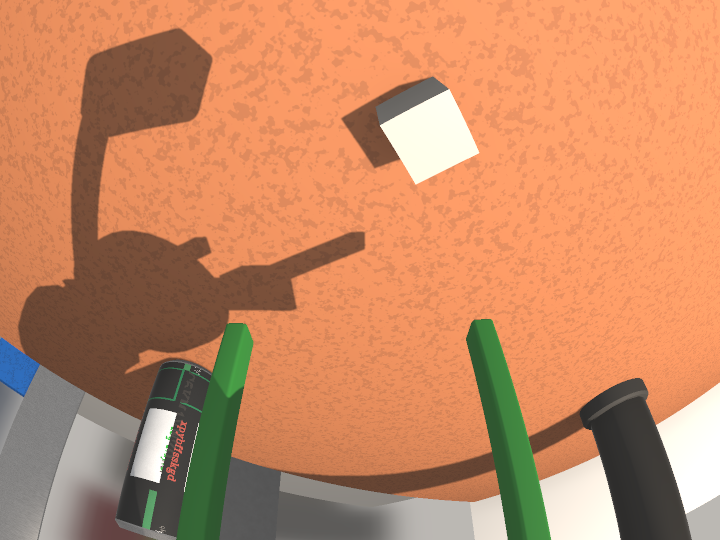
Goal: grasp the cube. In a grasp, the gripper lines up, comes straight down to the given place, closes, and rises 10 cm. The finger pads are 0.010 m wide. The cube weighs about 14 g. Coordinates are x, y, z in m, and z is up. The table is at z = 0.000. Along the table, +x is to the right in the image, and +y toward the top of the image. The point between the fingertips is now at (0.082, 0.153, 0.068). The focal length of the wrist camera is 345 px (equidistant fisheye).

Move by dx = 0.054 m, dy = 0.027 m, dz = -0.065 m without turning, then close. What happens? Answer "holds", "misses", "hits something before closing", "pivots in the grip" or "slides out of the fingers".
hits something before closing

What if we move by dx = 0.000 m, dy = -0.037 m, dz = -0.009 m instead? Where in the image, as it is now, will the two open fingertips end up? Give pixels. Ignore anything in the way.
(276, 371) and (441, 368)

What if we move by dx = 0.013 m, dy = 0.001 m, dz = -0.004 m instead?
(293, 321) and (503, 315)

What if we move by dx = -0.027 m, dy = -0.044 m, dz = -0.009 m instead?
(220, 377) and (374, 380)

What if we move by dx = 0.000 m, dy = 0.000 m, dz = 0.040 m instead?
(224, 456) and (498, 451)
